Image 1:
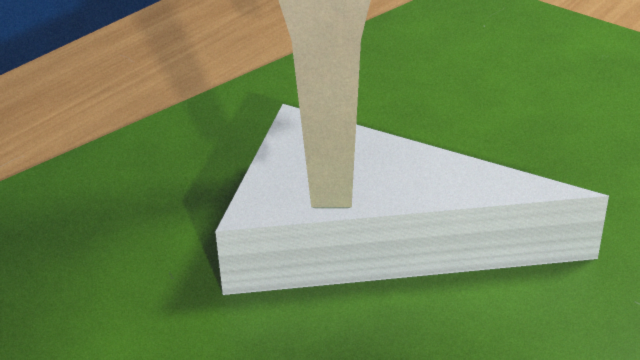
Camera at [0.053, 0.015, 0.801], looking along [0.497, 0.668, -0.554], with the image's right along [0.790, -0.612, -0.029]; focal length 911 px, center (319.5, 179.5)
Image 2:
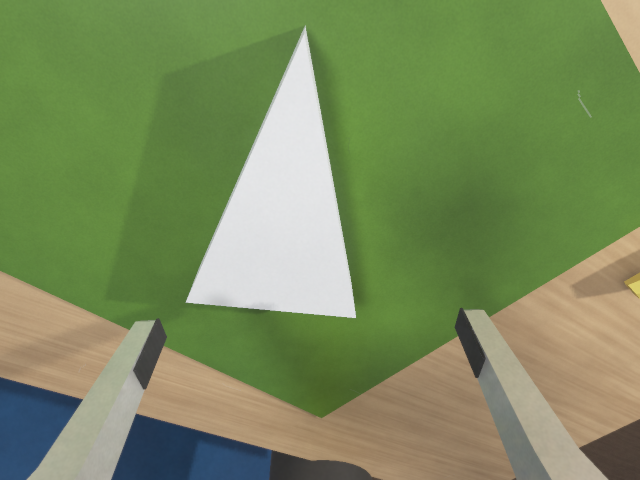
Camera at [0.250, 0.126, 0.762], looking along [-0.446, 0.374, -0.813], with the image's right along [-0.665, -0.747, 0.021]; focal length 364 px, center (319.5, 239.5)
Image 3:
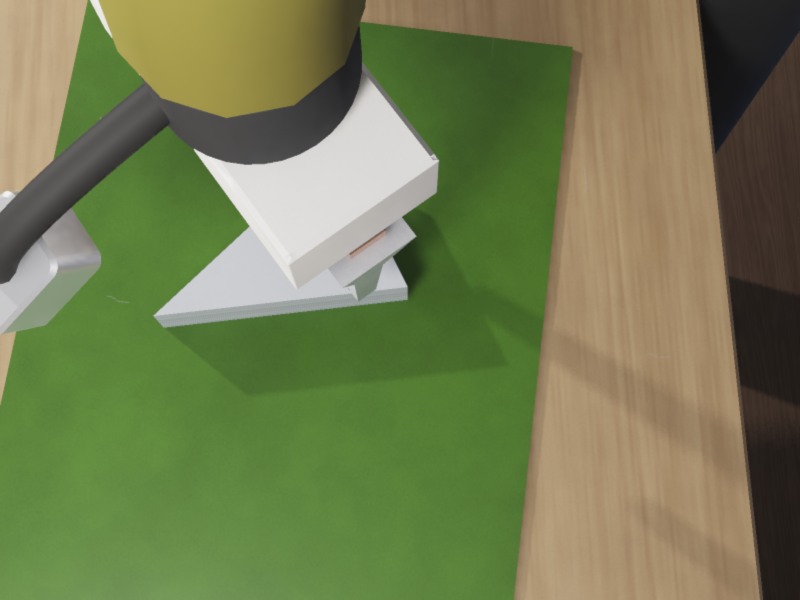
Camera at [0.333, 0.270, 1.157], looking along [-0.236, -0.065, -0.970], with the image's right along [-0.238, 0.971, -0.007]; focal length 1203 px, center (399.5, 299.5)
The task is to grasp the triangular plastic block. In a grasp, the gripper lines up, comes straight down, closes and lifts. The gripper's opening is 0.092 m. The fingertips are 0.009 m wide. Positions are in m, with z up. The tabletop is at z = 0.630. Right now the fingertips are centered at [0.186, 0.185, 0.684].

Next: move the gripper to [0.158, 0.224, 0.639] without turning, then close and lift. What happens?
The fingers miss it, and close on air.
